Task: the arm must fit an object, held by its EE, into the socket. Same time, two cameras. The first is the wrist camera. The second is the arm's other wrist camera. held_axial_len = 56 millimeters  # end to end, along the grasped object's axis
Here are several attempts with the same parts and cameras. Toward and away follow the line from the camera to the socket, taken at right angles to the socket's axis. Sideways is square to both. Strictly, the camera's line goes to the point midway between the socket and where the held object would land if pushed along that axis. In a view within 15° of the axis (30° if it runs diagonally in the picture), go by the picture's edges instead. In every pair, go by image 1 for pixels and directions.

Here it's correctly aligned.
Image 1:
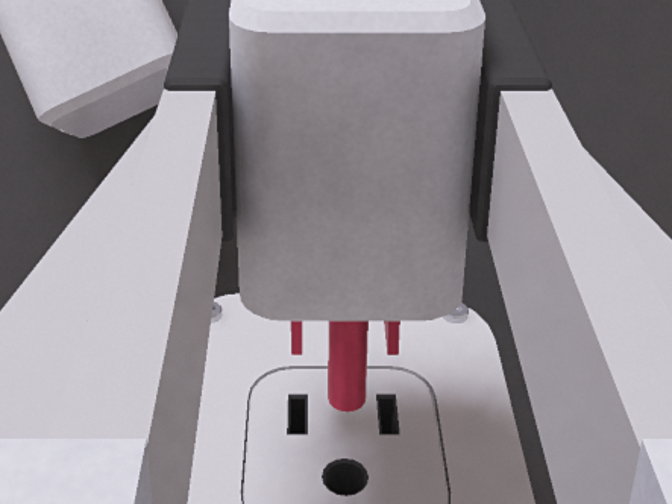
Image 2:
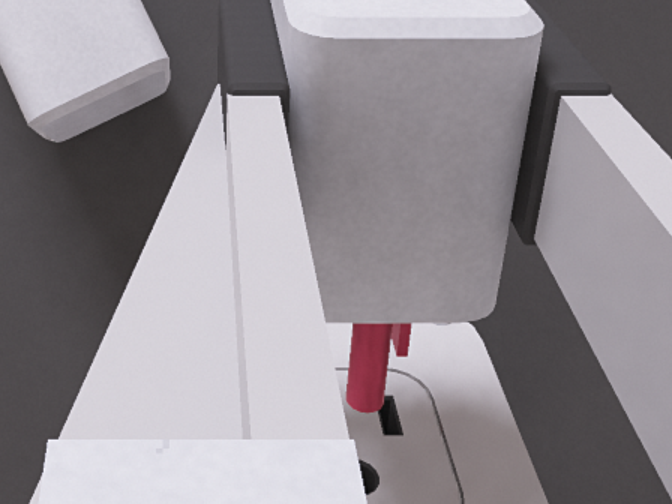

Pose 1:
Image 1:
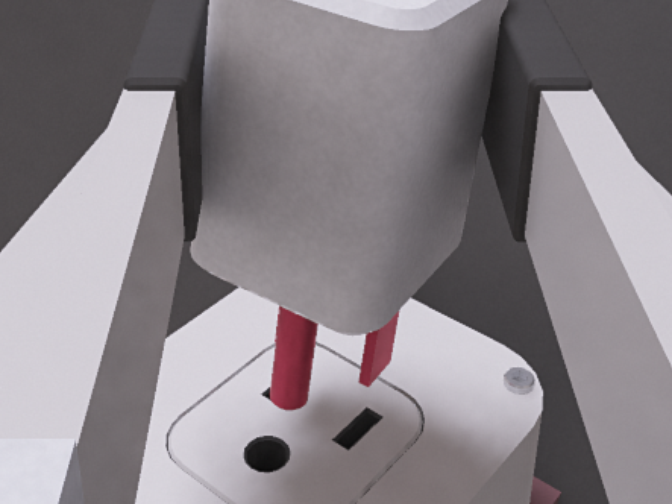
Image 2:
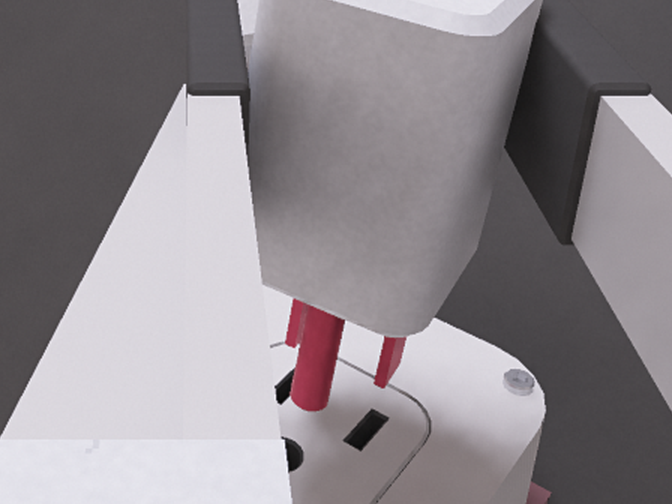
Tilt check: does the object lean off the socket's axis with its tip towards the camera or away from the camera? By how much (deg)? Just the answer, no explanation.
towards, 3°
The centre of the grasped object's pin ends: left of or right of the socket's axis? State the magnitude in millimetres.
right, 2.1 mm
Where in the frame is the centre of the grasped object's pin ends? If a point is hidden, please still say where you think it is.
x=312, y=374
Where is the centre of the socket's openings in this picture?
x=296, y=427
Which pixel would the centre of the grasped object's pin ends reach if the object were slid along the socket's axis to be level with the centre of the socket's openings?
x=312, y=432
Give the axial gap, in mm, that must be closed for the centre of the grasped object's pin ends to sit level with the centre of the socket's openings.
10.0 mm

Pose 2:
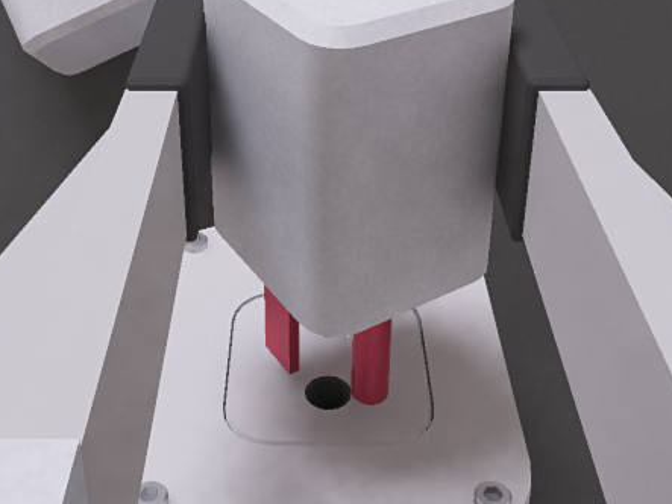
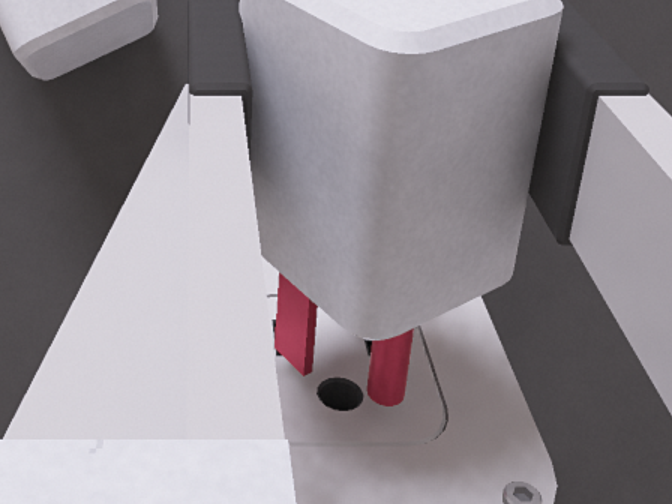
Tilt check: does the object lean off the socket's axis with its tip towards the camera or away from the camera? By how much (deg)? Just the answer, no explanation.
away, 1°
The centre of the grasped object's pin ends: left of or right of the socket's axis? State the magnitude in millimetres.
right, 2.2 mm
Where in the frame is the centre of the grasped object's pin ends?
x=343, y=365
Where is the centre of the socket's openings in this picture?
x=327, y=360
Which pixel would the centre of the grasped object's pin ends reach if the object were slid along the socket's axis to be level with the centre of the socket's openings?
x=343, y=381
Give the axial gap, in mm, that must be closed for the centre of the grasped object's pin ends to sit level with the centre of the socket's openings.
2.7 mm

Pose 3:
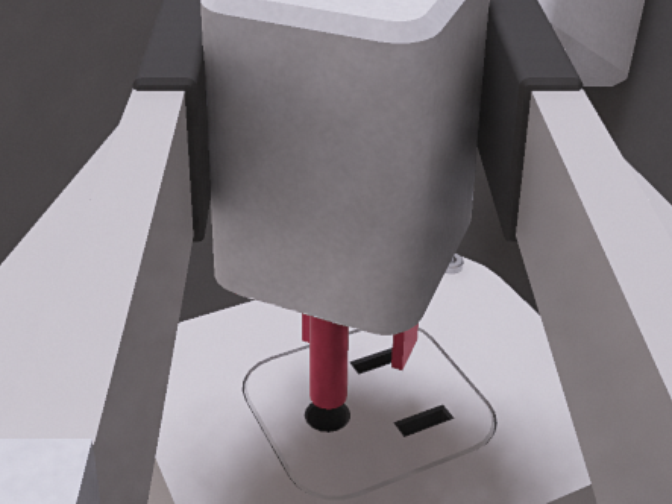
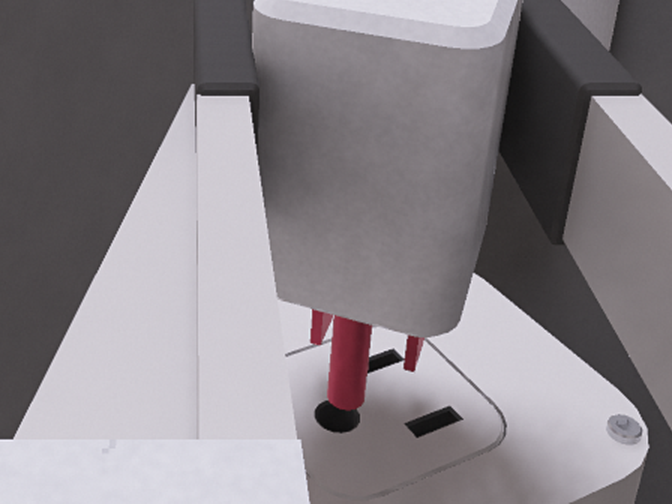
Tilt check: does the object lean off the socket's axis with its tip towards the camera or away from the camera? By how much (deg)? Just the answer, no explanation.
away, 1°
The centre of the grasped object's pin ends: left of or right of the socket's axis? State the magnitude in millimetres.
left, 2.9 mm
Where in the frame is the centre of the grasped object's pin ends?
x=345, y=367
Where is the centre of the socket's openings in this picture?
x=366, y=400
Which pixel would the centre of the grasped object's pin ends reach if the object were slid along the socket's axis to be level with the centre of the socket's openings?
x=345, y=407
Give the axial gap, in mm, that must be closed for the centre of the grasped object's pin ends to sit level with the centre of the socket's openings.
6.9 mm

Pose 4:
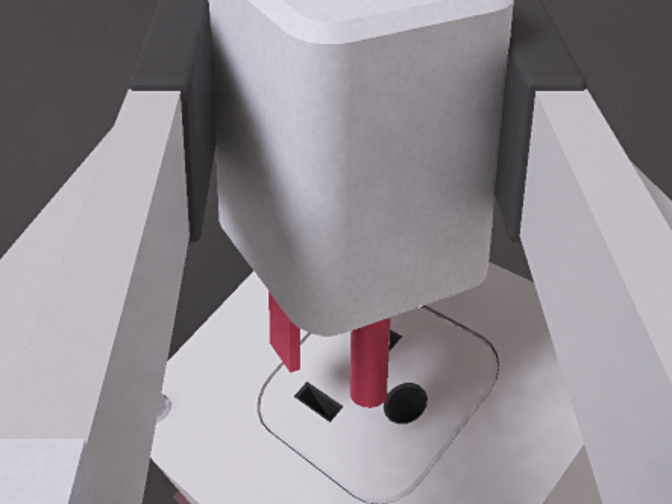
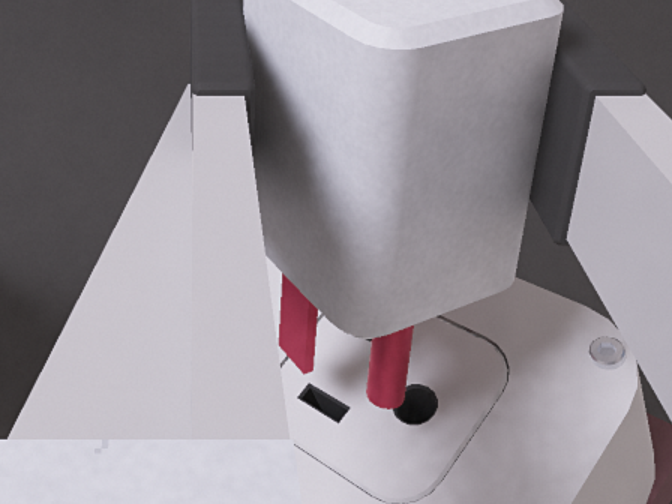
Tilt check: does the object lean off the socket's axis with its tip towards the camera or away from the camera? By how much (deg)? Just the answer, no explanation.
towards, 2°
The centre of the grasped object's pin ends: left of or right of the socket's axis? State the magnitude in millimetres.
left, 2.1 mm
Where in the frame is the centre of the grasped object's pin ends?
x=345, y=367
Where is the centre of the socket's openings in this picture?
x=373, y=382
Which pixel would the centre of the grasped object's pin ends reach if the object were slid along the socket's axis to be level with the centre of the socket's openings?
x=364, y=398
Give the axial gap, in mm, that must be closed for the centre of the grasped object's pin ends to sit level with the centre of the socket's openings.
7.2 mm
